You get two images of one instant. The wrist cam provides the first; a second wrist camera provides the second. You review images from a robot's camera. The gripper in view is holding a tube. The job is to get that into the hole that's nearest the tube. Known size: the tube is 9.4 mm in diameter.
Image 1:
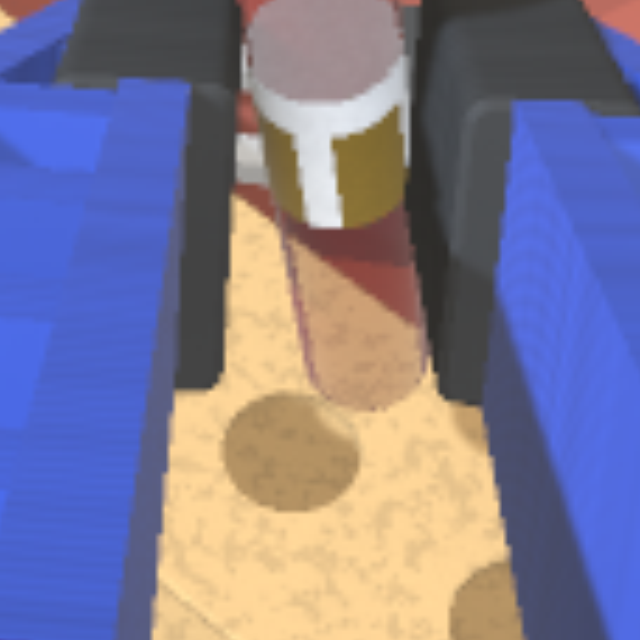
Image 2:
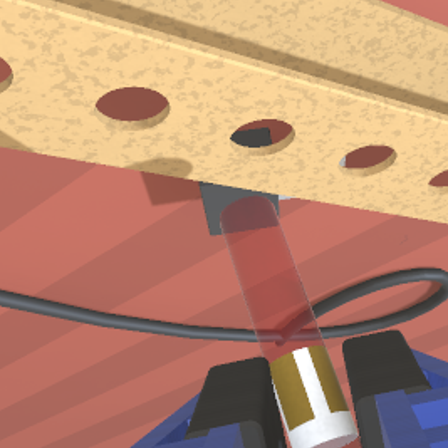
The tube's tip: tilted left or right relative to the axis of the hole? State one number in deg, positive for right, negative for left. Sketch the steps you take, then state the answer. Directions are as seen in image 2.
Tip at [245, 210]
30 mm back along its center line: [303, 379]
If it were straight, that would be at [273, 387]
The difference has a component of 31.3 px right
At about 6.77 px/mm, that's 31.3 / 6.77 = 4.6 mm
Its back end leans asin(4.6 / 30) = 9° that way, so its tip points left
Answer: -9
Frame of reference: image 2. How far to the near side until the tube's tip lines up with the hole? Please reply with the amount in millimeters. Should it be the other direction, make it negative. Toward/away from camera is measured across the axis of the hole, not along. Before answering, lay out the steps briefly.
Image 2: tip at [245, 210], hole at [262, 138]
Image 1: tip at [367, 363], hole at [291, 451]
Let g be the gap along the axis, d the offset away from image 2's camera, and s the offset to the right in image 2
s ≈ -4.8 mm
In image 2 it looks 11.2 mm out along the axis: 0.84 g + 0.54 d + 0.01 s = 11.2
In image 1 it looks 7.6 mm out along the axis: 0.43 g + 0.9 d - 0.02 s = 7.6
Solving: g = 11.6 mm, d = 2.8 mm
Answer: 2.8
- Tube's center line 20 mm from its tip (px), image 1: [348, 225]
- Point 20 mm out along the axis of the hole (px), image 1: [307, 335]
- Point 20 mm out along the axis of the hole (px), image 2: [281, 243]
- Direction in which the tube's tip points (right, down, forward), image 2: [-0.33, -0.83, 0.44]
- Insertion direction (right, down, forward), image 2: [-0.18, -0.87, 0.45]
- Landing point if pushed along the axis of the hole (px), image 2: [236, 151]
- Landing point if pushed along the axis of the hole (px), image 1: [354, 428]
